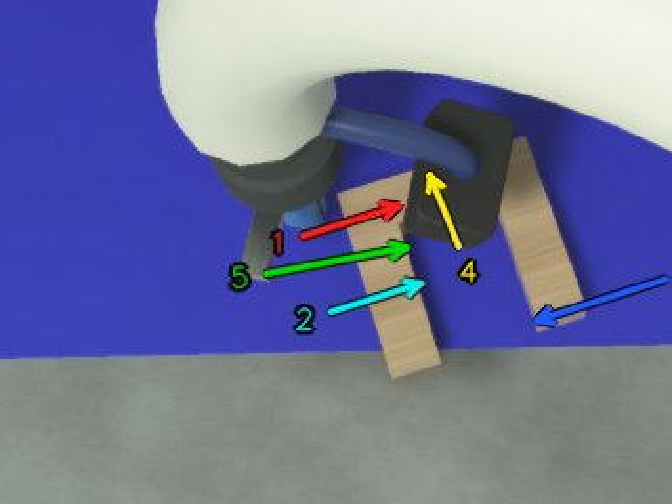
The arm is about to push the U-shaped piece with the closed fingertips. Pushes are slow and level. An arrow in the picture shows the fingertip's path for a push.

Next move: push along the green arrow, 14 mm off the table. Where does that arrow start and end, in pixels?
From [266, 273] to [406, 247]

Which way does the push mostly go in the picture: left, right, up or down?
right

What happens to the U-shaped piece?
It slides along with almost no turn.
